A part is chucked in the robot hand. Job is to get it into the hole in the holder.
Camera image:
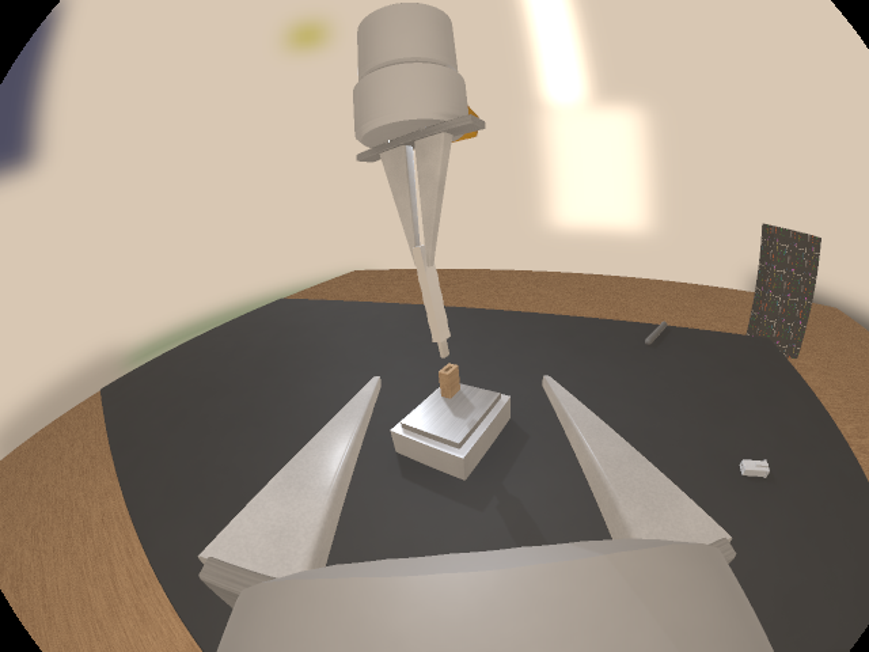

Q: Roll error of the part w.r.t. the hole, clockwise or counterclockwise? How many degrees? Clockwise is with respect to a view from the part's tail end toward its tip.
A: Unclear from this view: probably between 49° clockwise and 6° counterclockwise. I'd look again from closer, or from another side.
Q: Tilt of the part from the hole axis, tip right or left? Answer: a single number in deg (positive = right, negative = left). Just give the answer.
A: 6
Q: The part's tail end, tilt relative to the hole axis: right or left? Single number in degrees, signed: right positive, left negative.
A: -6
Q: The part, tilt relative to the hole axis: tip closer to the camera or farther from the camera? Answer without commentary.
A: closer
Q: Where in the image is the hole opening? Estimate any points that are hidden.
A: (448, 368)
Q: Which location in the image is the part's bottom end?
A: (445, 356)
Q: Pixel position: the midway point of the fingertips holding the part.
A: (424, 266)
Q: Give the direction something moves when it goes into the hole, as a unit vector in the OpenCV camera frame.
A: [0.10, 0.91, 0.39]
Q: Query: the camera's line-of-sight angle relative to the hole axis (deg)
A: 61
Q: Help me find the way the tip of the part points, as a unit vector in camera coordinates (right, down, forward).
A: [0.20, 0.93, 0.32]
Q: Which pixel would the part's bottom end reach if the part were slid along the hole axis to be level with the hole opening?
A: (446, 367)
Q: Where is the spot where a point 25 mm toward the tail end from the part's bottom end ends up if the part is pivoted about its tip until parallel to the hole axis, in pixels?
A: (442, 326)
